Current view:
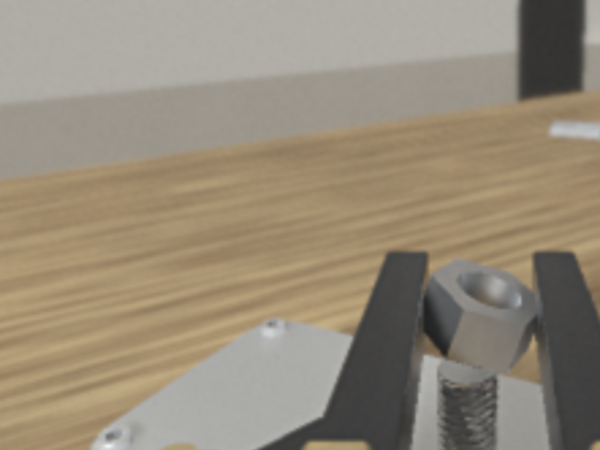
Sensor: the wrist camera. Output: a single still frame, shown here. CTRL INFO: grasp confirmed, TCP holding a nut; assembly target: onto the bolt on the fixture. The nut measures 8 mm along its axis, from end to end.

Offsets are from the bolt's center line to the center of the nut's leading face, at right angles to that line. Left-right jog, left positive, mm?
0.7 mm

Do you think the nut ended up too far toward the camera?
Yes

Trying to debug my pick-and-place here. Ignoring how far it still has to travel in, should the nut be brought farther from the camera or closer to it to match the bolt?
Farther

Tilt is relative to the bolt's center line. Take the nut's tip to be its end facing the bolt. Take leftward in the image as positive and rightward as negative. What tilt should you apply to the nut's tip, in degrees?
-19°

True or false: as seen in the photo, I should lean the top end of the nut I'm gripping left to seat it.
True

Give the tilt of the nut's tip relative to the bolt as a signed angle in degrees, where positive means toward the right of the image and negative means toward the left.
-19°
